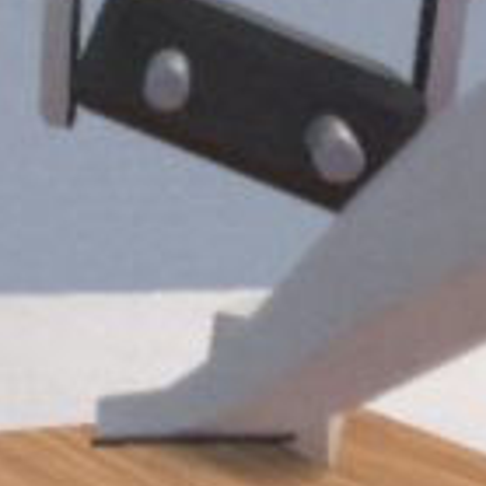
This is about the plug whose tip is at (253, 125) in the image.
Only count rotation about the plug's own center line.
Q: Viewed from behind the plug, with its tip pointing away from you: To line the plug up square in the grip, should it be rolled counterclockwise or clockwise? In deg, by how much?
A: 20° clockwise
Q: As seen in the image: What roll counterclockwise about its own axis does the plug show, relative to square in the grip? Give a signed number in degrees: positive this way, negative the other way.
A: -20
